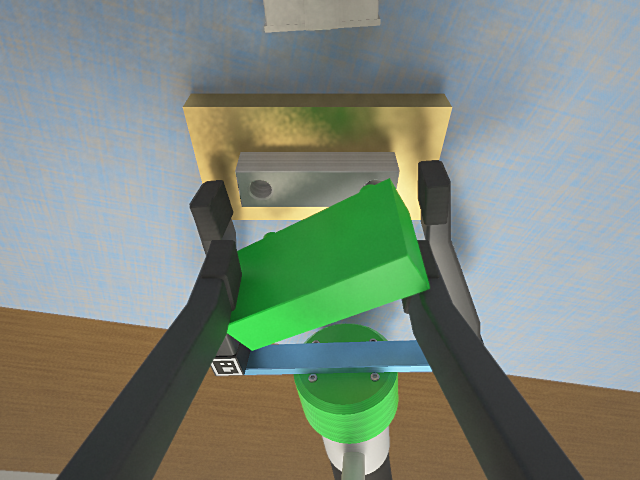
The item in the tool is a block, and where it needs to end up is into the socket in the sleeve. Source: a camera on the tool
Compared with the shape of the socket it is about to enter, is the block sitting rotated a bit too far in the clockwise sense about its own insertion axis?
No

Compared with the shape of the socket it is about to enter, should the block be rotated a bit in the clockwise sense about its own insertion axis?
Yes

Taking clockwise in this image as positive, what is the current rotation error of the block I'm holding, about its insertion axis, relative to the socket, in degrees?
-32°

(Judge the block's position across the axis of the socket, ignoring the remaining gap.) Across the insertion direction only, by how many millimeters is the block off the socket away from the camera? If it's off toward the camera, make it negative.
+8.8 mm

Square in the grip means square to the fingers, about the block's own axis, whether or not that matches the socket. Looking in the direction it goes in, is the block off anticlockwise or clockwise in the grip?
anticlockwise

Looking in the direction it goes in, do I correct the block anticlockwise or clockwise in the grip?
clockwise

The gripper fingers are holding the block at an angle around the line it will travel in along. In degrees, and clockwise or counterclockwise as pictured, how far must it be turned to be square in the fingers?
32 degrees, clockwise

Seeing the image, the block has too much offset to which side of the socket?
The right

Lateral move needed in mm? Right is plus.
-0.6 mm

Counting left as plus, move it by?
0.6 mm
